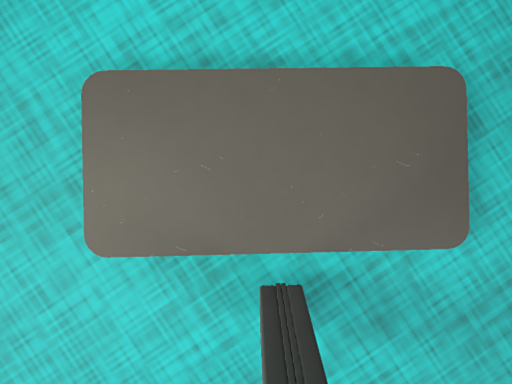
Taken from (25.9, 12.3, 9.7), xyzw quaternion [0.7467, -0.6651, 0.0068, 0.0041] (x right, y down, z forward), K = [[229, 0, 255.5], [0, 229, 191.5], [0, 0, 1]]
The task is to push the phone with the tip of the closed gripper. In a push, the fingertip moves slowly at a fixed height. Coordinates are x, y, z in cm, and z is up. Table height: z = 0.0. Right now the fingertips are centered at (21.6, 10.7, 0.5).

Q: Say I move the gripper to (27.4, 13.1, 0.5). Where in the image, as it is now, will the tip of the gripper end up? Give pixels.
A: (237, 152)

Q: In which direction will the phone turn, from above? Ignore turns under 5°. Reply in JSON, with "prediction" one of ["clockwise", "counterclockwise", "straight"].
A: {"prediction": "clockwise"}

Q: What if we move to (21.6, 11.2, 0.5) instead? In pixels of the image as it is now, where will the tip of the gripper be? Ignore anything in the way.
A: (268, 302)

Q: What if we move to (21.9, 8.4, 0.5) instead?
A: (336, 303)
